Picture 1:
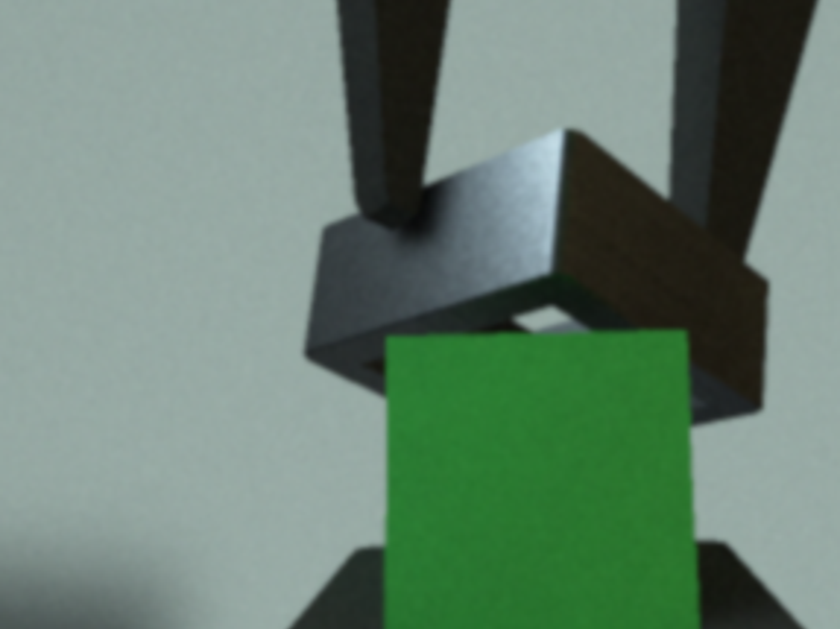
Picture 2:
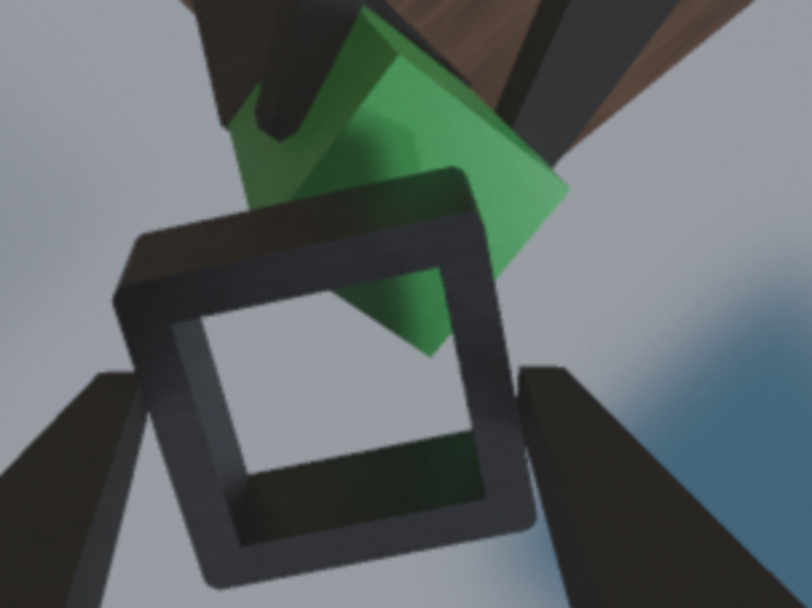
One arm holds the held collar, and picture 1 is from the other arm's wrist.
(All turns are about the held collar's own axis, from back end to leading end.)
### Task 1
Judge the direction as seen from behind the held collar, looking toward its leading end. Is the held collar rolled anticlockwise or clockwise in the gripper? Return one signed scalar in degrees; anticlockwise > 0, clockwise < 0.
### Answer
+12
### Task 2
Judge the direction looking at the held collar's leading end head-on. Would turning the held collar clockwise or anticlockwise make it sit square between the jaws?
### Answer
anticlockwise
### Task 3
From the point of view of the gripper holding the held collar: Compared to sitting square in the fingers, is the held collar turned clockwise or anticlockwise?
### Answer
anticlockwise
